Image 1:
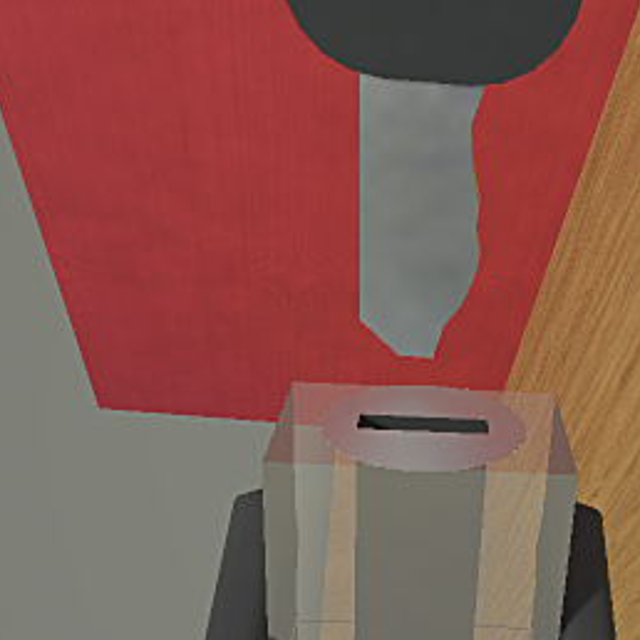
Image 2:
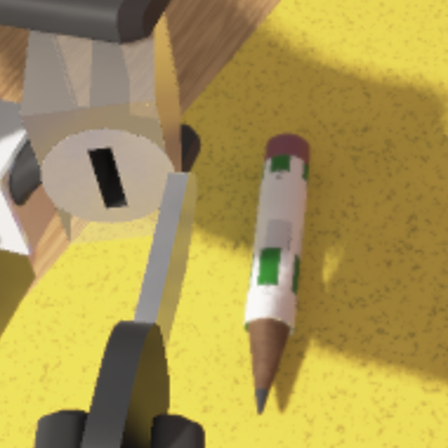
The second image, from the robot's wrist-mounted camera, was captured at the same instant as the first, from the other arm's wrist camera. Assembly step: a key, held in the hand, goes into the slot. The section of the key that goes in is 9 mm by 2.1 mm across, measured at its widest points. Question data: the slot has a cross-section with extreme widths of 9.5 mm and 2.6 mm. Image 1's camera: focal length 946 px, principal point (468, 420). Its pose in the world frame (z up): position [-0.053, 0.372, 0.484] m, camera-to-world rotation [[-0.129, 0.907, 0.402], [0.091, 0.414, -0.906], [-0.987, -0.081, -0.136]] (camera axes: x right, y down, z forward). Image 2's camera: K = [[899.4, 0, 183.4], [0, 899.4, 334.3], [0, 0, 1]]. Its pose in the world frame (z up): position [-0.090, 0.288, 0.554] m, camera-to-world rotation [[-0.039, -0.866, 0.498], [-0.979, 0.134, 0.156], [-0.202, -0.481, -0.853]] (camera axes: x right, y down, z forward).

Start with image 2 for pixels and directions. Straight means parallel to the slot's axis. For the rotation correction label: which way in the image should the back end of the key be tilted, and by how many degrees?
Right, 11°

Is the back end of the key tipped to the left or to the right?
left

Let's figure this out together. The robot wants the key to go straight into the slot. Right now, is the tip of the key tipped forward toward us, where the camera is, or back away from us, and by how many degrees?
Forward toward us, 2 degrees.

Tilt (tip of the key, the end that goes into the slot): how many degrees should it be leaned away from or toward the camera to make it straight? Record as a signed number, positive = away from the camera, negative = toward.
2°

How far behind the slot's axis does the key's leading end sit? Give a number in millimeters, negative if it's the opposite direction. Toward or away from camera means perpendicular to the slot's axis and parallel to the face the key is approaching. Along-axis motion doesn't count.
-2.3

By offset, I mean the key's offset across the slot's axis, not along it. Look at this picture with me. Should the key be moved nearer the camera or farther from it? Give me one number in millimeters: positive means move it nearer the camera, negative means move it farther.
-2.3 mm
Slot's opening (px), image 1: (423, 424)
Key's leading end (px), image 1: (416, 349)
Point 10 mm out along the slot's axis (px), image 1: (429, 292)
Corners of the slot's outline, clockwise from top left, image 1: (359, 414), (487, 419), (489, 434), (356, 429)
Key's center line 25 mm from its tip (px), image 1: (430, 23)
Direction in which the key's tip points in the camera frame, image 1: [-0.07, 0.81, 0.58]
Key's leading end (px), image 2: (187, 181)
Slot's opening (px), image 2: (108, 178)
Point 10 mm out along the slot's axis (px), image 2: (106, 248)
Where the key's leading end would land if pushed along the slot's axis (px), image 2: (186, 164)
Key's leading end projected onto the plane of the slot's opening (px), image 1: (415, 378)

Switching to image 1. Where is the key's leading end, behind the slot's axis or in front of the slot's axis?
Behind

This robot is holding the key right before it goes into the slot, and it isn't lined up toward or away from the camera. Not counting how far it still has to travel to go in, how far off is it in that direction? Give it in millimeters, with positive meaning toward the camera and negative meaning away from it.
-8.9 mm
